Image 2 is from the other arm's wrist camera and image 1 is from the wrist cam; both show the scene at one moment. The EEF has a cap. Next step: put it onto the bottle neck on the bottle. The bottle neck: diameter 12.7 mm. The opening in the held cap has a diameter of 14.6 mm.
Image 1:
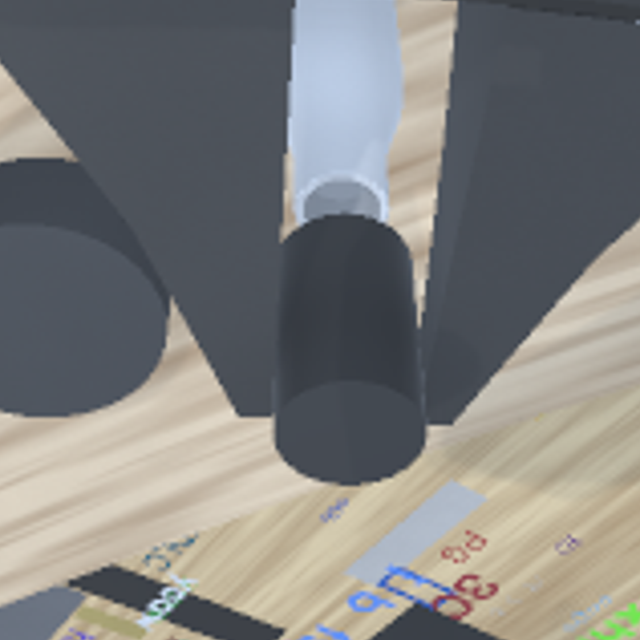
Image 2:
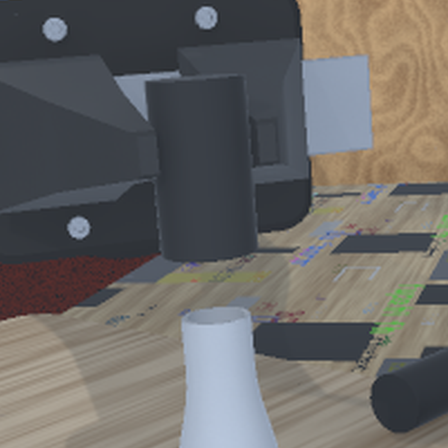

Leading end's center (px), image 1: (344, 264)
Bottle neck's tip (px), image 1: (342, 210)
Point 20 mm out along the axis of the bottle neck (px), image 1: (345, 306)
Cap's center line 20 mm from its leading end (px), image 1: (348, 371)
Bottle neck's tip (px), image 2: (215, 315)
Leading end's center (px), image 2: (210, 252)
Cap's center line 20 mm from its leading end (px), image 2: (200, 139)
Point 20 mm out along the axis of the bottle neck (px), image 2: (205, 205)
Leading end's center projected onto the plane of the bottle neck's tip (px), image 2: (215, 315)
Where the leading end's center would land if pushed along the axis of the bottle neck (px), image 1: (342, 211)
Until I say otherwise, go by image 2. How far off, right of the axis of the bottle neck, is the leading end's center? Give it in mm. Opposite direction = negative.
0
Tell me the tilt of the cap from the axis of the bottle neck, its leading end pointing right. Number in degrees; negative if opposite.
0
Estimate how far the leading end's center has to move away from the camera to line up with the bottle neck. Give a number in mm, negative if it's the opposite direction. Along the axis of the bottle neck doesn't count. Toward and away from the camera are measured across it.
0
